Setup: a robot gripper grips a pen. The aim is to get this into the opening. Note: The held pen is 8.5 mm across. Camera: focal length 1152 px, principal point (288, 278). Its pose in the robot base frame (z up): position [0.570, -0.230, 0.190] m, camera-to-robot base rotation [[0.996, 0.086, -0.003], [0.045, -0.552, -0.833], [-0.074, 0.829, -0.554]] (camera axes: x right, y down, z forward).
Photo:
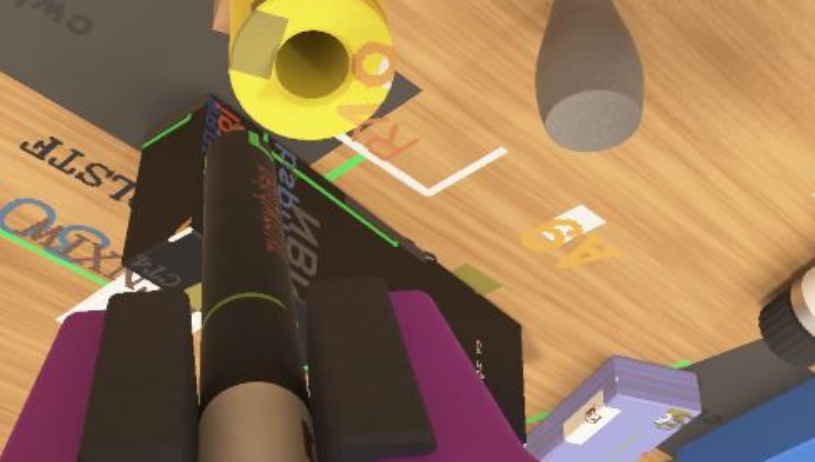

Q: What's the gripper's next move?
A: Tilt the pen's back end 12° farther from the camera, pivoting on its leading end. Shift the pen 10.7 mm right and 3.5 mm closer to the camera. Then guide it straight in.
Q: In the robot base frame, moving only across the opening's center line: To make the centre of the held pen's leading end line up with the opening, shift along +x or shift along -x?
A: +x
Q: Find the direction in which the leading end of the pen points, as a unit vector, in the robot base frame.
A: [-0.10, -0.53, -0.84]
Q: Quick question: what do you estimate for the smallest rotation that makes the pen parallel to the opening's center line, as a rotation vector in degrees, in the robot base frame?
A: [12, -1, -1]
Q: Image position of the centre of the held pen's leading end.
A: (237, 126)
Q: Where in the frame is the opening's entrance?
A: (312, 67)
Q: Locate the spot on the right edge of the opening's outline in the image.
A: (349, 65)
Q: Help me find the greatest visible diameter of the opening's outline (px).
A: 75 px
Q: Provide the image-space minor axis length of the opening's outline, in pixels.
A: 68 px
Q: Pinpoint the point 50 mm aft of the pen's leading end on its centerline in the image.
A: (246, 279)
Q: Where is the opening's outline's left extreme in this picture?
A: (275, 69)
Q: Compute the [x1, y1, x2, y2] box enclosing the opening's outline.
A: [275, 33, 349, 101]
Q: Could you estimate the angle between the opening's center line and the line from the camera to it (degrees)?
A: 26°
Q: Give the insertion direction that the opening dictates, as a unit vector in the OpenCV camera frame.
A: [-0.03, -0.59, 0.81]
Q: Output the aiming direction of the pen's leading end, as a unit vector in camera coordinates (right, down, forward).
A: [-0.06, -0.41, 0.91]
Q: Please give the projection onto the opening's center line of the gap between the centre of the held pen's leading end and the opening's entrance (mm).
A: 9.2 mm
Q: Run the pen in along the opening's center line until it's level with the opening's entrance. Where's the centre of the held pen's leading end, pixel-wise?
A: (237, 94)
